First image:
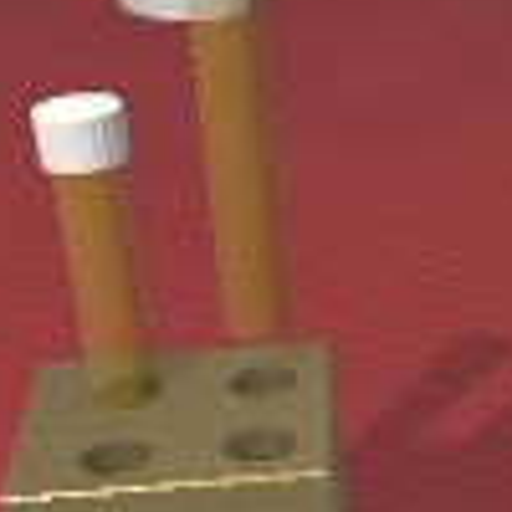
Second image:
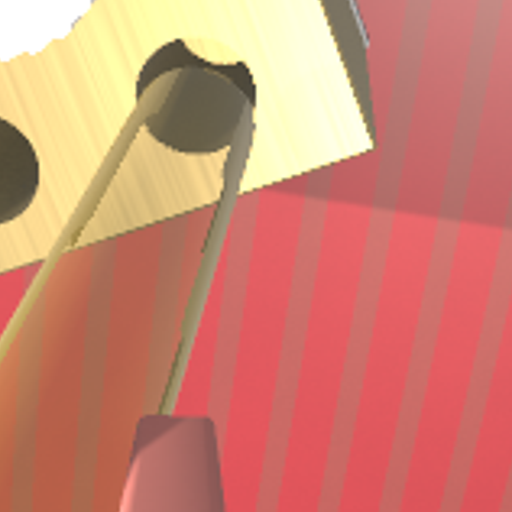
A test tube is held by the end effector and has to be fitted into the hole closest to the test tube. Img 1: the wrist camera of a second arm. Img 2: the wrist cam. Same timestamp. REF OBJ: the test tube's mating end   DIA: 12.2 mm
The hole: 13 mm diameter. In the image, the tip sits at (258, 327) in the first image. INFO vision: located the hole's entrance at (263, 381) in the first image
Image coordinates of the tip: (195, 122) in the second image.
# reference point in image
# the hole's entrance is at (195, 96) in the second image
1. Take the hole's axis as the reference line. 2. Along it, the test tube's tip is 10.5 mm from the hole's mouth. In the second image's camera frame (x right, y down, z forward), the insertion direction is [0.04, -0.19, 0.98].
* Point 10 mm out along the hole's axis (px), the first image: (257, 332)
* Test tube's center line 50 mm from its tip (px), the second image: (97, 350)

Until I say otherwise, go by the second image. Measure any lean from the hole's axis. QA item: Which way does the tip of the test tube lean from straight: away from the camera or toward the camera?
The tip leans 3.4° toward the camera.

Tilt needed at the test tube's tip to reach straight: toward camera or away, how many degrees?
Away, 3.4°
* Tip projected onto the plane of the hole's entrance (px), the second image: (204, 96)
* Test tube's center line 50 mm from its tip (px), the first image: (230, 59)

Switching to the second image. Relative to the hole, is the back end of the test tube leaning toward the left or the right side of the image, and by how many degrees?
Toward the left side, 1.6 degrees

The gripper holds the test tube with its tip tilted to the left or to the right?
The tip is tilted to the right.

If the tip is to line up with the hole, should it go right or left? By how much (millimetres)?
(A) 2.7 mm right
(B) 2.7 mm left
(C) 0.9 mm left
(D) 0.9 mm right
C
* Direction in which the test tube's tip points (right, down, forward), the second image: [0.08, -0.24, 0.97]
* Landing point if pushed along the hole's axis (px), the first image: (265, 378)
